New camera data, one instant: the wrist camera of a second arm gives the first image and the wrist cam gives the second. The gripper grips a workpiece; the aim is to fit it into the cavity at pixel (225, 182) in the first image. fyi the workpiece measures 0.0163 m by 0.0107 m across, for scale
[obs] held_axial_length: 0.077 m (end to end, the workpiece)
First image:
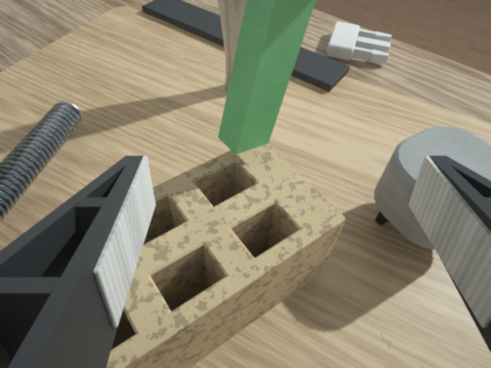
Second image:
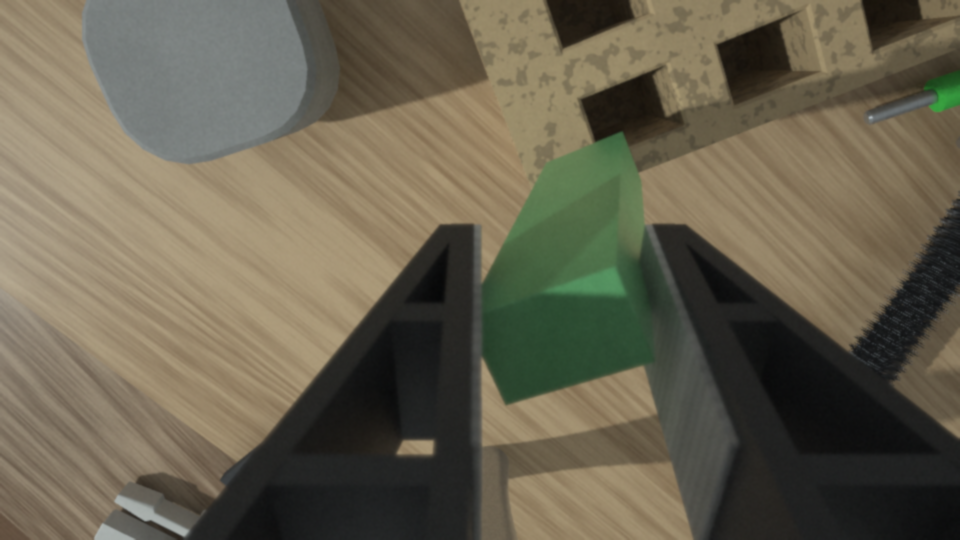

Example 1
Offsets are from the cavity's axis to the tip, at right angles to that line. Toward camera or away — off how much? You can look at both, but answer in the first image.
13.1 mm away from the camera.

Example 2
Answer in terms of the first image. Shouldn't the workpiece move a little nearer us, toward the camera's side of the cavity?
Yes

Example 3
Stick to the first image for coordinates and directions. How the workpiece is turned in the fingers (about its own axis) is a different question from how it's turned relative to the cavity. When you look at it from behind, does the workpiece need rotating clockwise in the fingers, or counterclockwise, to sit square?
clockwise

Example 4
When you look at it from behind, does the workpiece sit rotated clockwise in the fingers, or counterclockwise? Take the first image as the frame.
counterclockwise

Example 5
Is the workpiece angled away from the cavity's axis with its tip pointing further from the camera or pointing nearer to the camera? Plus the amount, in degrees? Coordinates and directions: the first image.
Nearer, 7°

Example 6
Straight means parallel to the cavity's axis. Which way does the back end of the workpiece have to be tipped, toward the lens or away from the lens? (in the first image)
Toward the lens

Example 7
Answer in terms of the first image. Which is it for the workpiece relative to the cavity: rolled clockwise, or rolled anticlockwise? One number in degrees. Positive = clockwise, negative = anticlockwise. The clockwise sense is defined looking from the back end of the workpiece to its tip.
-2

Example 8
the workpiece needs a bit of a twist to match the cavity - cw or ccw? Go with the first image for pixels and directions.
cw

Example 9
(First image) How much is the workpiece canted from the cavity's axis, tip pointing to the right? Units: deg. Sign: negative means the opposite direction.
-10

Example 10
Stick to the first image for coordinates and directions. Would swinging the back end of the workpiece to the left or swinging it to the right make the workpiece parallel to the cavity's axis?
Left
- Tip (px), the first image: x=243, y=140
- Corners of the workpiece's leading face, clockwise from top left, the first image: x=217, y=137, x=250, y=127, x=268, y=143, x=235, y=155
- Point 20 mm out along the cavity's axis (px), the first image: x=225, y=143
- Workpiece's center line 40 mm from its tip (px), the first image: x=271, y=36
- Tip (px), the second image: x=593, y=171
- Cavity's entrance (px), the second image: x=633, y=112
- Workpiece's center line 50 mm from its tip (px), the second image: x=576, y=251
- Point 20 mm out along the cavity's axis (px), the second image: x=657, y=119
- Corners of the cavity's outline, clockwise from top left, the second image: x=580, y=99, x=667, y=64, x=685, y=125, x=601, y=158
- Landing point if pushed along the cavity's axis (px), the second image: x=586, y=165
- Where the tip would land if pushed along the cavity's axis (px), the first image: x=242, y=156
